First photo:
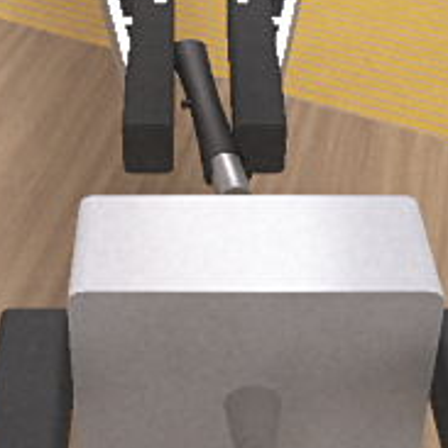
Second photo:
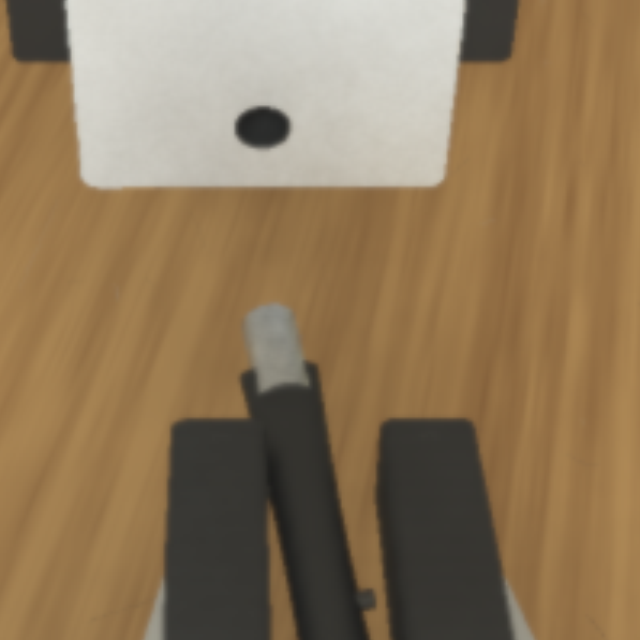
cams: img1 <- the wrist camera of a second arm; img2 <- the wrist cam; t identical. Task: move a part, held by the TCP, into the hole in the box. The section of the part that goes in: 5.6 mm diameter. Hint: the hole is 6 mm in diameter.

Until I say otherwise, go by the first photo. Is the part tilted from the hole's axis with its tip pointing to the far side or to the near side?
Near side
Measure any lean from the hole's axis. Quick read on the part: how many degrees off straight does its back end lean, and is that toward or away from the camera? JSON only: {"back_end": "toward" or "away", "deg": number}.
{"back_end": "away", "deg": 4}
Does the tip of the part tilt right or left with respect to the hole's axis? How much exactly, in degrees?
Right, 9 degrees
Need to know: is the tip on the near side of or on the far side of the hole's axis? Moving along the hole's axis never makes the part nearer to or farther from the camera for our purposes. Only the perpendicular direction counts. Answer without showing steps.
Far side
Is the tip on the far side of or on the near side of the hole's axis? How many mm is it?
Far side, 4.1 mm
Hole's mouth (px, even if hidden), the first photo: [245, 303]
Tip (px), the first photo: [235, 201]
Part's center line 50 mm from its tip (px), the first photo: [186, 48]
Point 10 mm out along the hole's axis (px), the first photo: [241, 249]
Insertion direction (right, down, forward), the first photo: [0.00, 0.49, -0.87]
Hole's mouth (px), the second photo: [262, 128]
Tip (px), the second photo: [268, 320]
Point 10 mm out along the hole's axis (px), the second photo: [264, 189]
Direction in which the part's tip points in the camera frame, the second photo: [-0.16, -0.63, 0.76]
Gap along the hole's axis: 24.6 mm
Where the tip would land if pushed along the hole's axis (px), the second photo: [263, 154]
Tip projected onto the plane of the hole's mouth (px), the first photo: [243, 325]
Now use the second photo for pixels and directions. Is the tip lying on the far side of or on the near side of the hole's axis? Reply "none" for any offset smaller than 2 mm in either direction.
Far side
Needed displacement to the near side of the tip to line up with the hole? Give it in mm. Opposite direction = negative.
4.1
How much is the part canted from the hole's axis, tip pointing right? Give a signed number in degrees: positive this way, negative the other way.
-8
